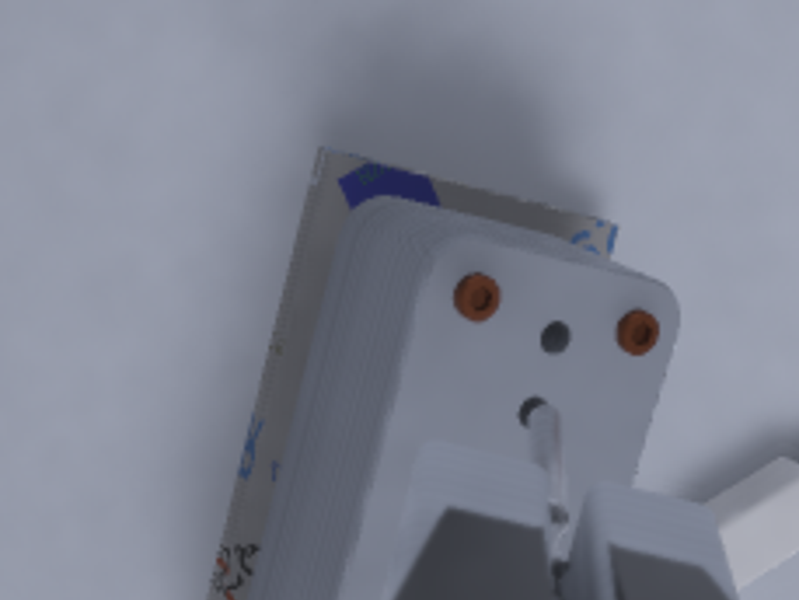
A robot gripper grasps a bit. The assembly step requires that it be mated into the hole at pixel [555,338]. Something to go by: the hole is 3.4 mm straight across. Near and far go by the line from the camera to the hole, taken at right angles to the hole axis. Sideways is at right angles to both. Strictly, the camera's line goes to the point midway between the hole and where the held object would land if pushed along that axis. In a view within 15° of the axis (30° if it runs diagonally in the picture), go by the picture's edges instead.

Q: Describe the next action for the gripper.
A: Tilt the bit's rear end 13° up in the image and 25° away from the camera, pivoting on its leading end. Shift the bit 7.1 mm up in the image and 3.9 mm away from the camera. Then slide it straight in.

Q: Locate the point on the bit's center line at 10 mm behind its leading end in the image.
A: (546, 454)

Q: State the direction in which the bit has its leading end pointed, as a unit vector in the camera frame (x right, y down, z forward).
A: [-0.01, -0.35, 0.94]

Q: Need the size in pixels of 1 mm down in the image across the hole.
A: 10.4

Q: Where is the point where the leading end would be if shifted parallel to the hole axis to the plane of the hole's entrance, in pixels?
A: (489, 386)

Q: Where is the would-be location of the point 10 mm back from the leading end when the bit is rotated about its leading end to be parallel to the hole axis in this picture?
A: (600, 454)

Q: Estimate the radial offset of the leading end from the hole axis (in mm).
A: 8.1 mm
